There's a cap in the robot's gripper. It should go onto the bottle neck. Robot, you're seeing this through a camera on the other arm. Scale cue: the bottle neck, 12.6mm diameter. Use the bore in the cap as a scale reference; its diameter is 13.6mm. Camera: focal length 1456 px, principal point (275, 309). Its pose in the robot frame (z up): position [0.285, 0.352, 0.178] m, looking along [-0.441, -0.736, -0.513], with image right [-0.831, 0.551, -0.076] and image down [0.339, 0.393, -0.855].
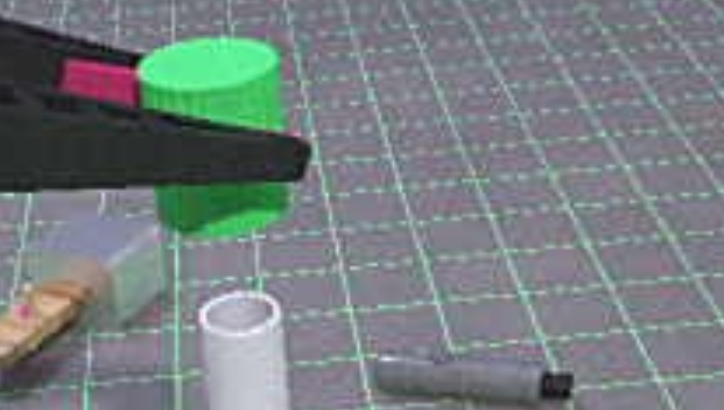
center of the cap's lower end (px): (222, 206)
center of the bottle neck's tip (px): (239, 312)
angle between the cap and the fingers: 68.3°
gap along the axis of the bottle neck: 19.0 mm
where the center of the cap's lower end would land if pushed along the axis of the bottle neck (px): (234, 317)
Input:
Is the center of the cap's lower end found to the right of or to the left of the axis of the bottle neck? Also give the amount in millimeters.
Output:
0.8 mm left
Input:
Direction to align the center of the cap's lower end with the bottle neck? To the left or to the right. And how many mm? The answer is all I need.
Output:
0.8 mm right
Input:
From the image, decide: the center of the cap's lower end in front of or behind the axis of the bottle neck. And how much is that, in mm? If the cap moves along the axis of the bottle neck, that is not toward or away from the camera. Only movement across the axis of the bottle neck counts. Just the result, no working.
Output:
1.4 mm in front
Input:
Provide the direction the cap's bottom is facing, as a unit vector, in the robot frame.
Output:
[0.00, 0.00, -1.00]
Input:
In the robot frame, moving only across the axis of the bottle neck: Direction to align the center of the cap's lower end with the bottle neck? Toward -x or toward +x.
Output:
-x
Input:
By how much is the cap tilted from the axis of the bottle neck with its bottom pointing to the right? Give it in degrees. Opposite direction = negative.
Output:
0.1
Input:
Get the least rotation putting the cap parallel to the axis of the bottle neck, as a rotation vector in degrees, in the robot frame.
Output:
[0, 0, 0]
